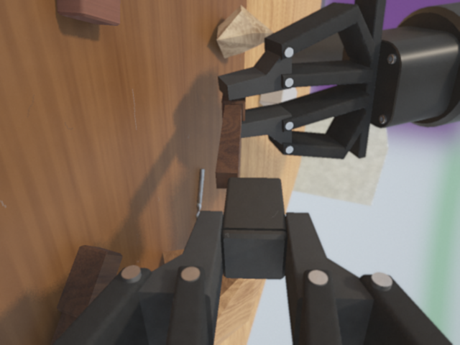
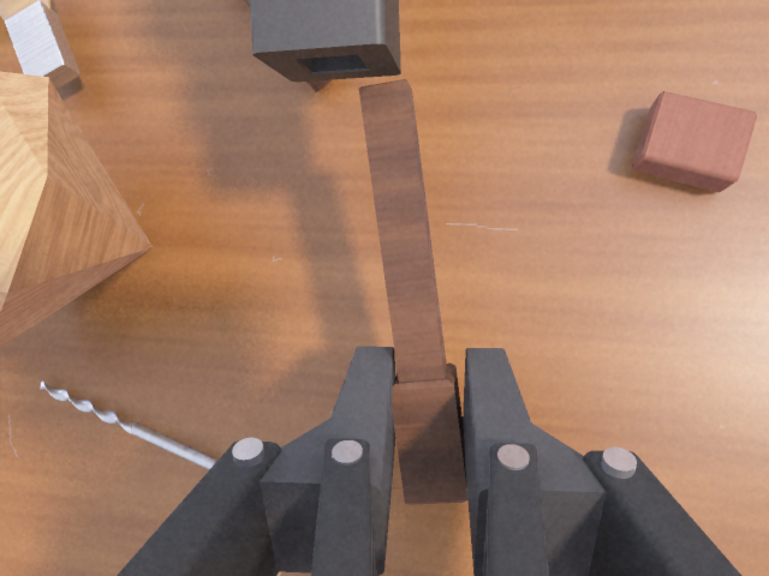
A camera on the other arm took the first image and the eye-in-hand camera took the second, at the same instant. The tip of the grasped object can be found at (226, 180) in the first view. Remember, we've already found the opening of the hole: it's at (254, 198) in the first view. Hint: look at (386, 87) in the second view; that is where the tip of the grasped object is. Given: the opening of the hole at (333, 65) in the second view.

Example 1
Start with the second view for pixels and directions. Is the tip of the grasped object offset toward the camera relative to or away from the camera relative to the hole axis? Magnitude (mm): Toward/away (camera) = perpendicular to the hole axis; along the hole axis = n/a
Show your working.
The second view: tip at (386, 87), hole at (333, 65)
The first view: tip at (226, 180), hole at (254, 198)
Let g be the gap along the axis, d the offset away from the second view's camera, and s the offset to the right in the second view
s ≈ 9.2 mm
In the second view it looks 4.0 mm out along the axis: 0.97 g + 0.24 d - 0.01 s = 4.0
In the first view it looks -11.0 mm across the axis (right is positive): -0.98 d - 0.18 s = -11.0
Solving: g = 1.9 mm, d = 9.5 mm
Answer: away, 9.5 mm
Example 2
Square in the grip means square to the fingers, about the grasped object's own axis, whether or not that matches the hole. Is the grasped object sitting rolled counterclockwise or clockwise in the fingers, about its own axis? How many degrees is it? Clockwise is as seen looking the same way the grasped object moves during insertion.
counterclockwise, 4°
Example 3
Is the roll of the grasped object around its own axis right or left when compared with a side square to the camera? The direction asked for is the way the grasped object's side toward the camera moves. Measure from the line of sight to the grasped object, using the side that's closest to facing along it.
left
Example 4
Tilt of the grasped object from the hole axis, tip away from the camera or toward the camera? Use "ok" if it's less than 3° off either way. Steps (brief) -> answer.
If it were straight, the grasped object would be seen about 78° from end-on
It's seen about 78° from end-on
Its tail end leans 78 - 78 = 0°
Answer: ok
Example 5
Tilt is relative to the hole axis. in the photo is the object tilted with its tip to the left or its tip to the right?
left
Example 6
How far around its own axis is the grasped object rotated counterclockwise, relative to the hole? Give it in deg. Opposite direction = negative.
1
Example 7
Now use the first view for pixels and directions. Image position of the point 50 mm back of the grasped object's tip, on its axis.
(232, 117)
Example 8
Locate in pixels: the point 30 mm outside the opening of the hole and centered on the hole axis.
(254, 159)
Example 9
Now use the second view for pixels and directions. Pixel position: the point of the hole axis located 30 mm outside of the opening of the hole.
(341, 242)
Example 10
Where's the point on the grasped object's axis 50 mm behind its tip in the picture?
(419, 344)
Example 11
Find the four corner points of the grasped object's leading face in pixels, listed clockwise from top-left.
(358, 86), (406, 78), (412, 88), (367, 95)
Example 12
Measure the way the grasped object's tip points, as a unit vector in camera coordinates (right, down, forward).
[-0.13, -0.98, -0.12]
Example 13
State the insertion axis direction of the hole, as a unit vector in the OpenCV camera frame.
[-0.04, -0.99, -0.12]
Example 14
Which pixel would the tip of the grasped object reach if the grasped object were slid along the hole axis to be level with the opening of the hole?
(385, 76)
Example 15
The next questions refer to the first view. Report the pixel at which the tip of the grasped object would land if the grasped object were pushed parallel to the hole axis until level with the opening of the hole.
(226, 183)
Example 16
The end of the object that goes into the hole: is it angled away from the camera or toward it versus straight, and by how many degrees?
Away from the camera, 6°
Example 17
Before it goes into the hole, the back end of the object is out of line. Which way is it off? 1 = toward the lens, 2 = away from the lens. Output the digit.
1
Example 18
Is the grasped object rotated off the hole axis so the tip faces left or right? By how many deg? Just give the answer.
right, 1°
